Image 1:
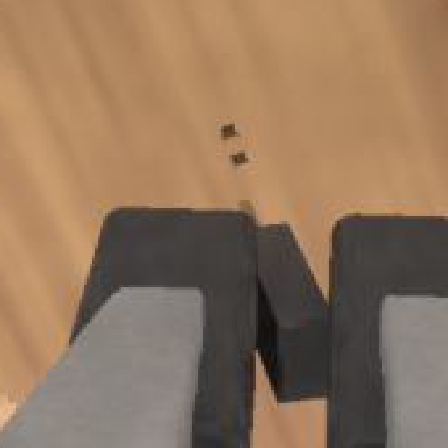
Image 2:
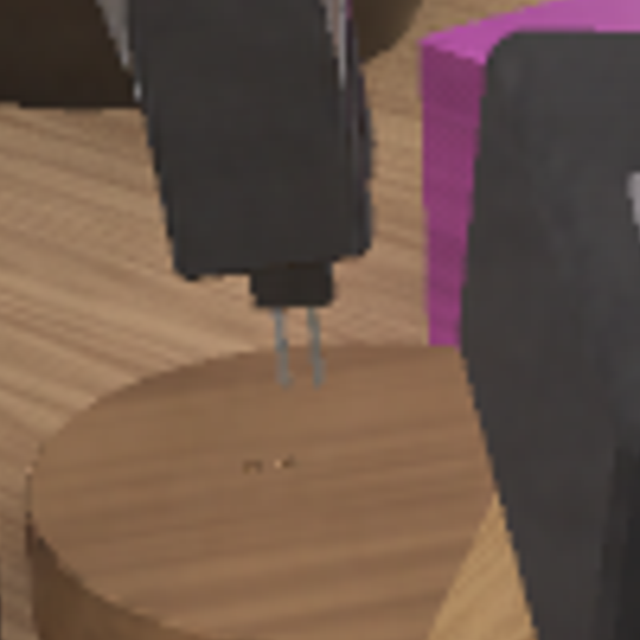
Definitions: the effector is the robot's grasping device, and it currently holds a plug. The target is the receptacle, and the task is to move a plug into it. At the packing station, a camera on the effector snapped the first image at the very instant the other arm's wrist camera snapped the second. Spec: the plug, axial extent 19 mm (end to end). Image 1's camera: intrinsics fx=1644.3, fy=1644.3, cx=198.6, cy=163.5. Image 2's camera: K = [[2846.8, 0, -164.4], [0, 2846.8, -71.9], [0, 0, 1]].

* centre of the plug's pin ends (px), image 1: (244, 220)
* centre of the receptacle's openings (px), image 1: (234, 146)
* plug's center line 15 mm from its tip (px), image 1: (291, 328)
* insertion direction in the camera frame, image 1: [0.08, -0.51, 0.86]
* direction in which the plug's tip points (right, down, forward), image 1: [-0.18, -0.44, 0.88]
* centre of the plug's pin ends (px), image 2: (302, 385)
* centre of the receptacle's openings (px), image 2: (270, 465)
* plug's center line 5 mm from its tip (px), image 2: (296, 320)
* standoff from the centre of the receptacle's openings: 6 mm
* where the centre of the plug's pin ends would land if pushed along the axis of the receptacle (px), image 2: (305, 459)
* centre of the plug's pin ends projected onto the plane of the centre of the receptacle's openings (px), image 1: (248, 177)
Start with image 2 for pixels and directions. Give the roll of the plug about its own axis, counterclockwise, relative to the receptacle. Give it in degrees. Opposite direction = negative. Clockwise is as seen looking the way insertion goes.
-20
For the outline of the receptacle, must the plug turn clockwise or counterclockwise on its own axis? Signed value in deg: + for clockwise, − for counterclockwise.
-20
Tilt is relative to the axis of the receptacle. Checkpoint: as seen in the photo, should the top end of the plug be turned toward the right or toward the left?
right
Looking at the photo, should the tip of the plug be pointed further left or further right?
It should be pointed further left.
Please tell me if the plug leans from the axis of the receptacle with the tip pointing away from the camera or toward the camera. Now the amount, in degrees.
toward, 15 deg
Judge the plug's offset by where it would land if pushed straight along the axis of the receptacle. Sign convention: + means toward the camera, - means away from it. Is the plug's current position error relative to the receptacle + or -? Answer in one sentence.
The error is -.
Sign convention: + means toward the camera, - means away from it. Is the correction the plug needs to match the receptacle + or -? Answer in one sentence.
The correction is +.
